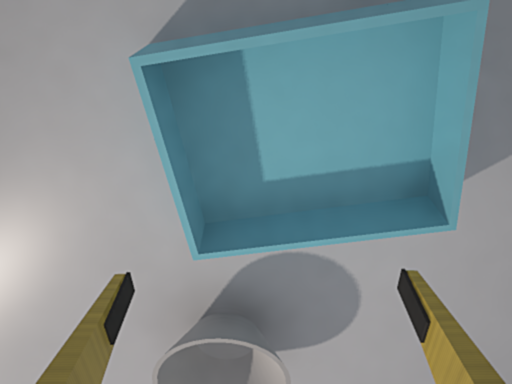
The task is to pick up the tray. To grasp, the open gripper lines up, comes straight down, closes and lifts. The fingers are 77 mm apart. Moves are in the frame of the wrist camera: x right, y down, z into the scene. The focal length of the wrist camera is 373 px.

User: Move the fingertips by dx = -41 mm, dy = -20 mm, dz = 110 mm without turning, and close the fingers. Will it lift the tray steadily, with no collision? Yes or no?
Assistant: Yes
